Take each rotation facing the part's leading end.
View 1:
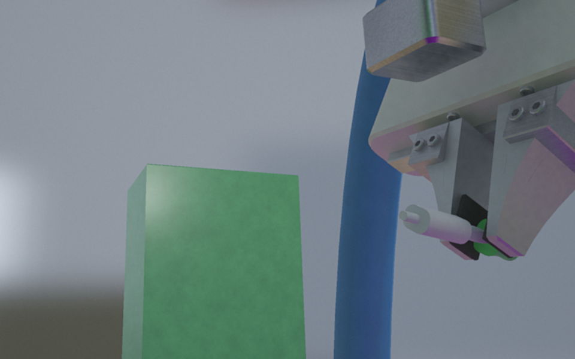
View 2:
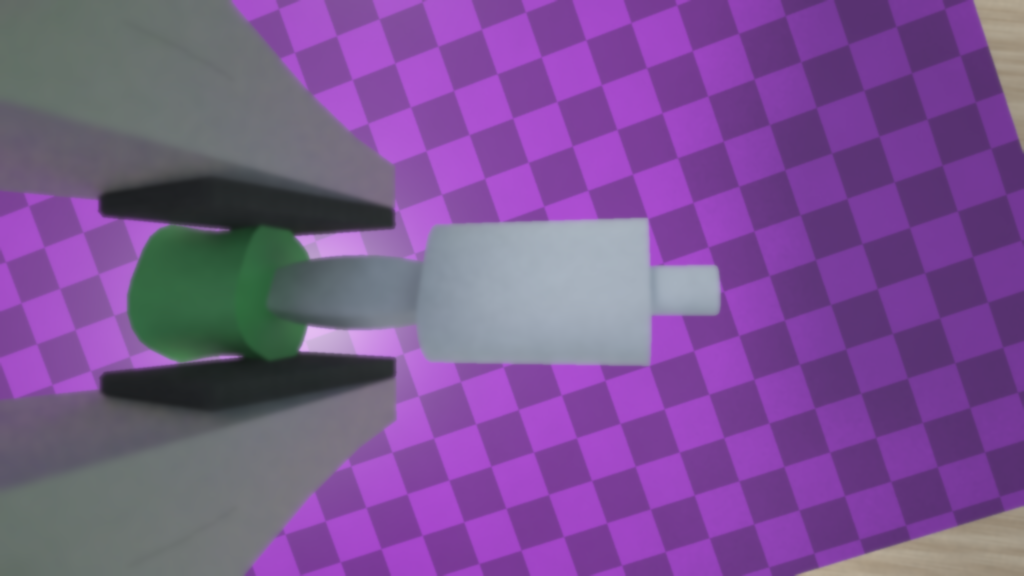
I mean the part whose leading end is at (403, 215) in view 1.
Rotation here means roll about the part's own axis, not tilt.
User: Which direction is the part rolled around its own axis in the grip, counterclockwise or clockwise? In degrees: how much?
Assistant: clockwise, 26°
